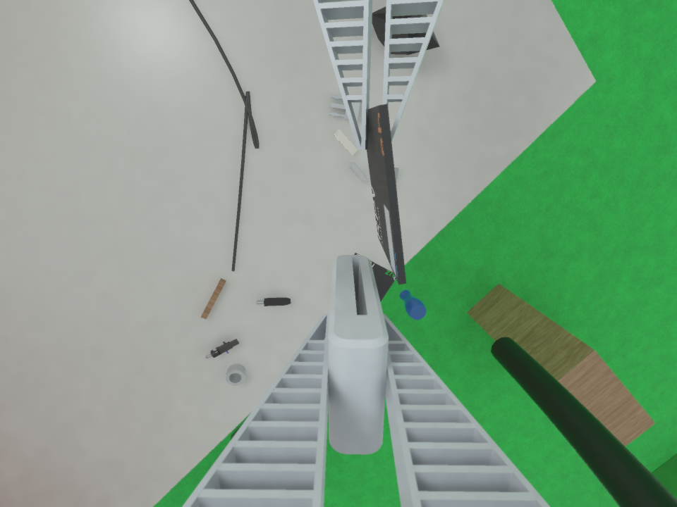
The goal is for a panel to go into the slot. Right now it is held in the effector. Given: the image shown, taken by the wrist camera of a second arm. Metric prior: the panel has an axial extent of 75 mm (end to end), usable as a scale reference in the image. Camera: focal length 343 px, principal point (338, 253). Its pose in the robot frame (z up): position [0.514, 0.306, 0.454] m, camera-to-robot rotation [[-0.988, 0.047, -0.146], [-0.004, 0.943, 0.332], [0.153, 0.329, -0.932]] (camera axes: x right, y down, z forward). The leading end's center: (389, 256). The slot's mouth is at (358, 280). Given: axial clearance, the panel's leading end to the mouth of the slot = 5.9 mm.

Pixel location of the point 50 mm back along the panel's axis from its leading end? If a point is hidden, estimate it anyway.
(378, 163)
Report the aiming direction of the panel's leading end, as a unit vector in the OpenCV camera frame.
[0.16, 0.92, 0.35]
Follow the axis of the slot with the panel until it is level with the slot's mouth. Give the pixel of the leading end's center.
(389, 266)
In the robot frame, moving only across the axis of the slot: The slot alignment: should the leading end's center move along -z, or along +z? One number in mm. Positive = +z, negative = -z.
16.1
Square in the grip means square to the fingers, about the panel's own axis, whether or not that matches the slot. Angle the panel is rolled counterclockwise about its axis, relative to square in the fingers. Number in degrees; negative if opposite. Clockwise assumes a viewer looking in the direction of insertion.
12
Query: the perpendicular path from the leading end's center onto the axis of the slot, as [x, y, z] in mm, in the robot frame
[20.8, -0.1, 16.1]
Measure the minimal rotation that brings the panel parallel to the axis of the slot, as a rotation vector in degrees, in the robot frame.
[1, 0, -10]
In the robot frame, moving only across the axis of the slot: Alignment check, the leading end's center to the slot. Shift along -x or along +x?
+x
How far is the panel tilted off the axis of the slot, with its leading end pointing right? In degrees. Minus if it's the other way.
9
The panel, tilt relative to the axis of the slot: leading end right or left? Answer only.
right
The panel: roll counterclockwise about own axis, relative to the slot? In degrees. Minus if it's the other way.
2
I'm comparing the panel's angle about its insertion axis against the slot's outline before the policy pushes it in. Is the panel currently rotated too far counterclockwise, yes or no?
Yes.
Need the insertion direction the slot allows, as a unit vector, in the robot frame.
[0.00, 1.00, 0.01]
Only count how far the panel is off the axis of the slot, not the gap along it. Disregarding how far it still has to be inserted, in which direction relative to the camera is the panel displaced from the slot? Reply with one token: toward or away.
away
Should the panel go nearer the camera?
Yes
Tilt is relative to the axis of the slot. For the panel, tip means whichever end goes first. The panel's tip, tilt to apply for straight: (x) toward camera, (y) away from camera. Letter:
x
